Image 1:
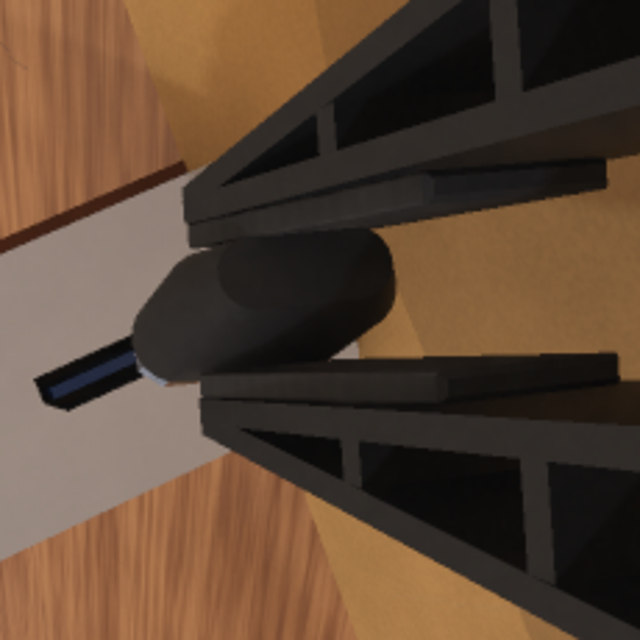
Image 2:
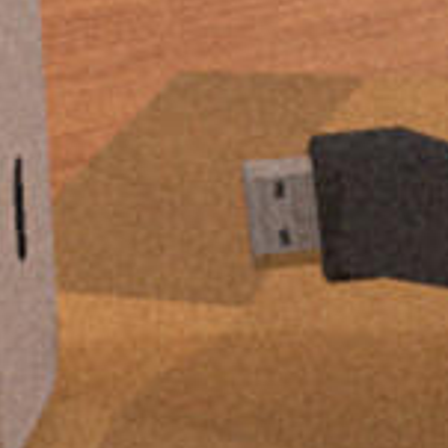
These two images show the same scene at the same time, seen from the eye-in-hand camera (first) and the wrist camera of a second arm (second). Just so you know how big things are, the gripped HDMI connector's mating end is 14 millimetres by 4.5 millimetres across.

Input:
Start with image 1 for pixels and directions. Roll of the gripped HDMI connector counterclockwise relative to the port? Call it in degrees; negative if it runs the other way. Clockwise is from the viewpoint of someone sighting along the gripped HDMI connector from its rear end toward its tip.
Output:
-18

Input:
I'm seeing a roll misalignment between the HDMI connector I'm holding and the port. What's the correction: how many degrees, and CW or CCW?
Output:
18° CCW

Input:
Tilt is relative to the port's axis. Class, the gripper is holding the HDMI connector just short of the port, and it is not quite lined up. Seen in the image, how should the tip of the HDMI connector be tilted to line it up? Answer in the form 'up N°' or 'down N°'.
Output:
up 13°

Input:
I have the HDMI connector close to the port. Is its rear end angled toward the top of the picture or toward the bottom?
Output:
Top
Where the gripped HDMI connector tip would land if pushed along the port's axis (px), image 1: (97, 375)
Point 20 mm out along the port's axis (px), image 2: (169, 214)
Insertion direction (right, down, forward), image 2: [-0.98, 0.00, 0.21]
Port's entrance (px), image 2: (19, 211)
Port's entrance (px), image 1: (97, 373)
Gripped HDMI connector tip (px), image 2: (247, 216)
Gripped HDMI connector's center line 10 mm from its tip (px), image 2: (324, 208)
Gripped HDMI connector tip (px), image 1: (209, 359)
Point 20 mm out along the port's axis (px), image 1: (166, 363)

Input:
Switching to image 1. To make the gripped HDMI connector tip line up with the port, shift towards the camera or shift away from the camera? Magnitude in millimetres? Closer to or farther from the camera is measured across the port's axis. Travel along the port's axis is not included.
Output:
0.0 mm
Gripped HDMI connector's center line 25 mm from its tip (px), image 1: (296, 275)
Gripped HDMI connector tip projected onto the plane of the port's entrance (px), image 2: (19, 211)

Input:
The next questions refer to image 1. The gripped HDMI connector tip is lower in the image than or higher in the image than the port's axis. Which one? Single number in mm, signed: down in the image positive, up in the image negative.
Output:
+0.2

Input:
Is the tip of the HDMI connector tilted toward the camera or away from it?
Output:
away

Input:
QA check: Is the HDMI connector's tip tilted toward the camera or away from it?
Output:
The tip is tilted 6° away from the camera.

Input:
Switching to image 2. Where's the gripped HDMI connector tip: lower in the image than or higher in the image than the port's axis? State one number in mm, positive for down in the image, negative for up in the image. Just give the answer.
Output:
0.0

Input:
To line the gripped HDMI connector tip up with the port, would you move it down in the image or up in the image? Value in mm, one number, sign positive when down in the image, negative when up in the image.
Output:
0.0
